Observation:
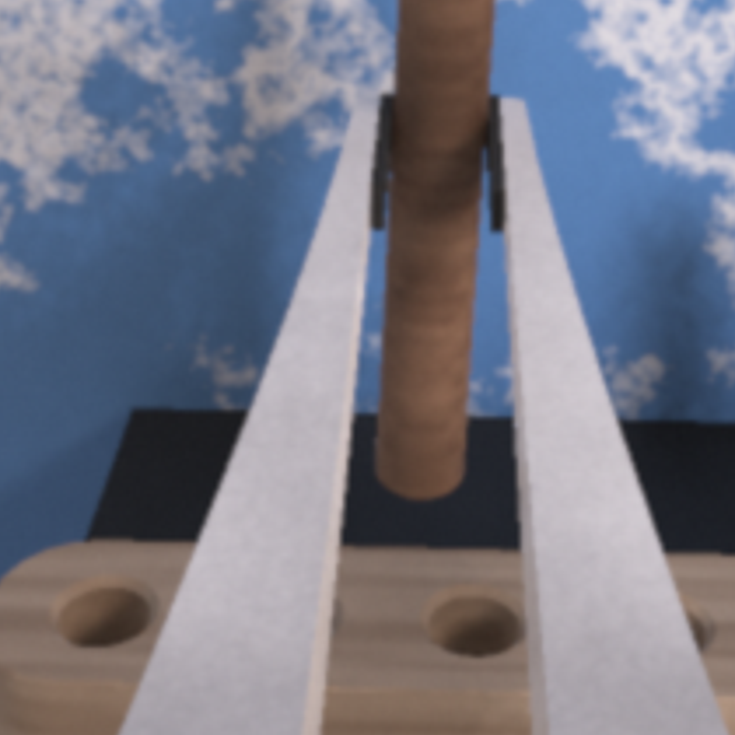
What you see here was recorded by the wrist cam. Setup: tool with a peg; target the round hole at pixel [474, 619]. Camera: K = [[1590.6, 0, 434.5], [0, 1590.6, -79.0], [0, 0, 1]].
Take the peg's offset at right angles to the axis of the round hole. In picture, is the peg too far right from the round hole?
No

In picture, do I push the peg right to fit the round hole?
Yes

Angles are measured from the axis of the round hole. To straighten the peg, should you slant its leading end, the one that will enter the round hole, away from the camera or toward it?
toward

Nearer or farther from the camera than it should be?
farther

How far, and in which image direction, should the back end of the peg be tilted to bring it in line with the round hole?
2° to the left

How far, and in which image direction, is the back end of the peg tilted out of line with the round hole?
2° to the right

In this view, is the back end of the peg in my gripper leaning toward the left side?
No
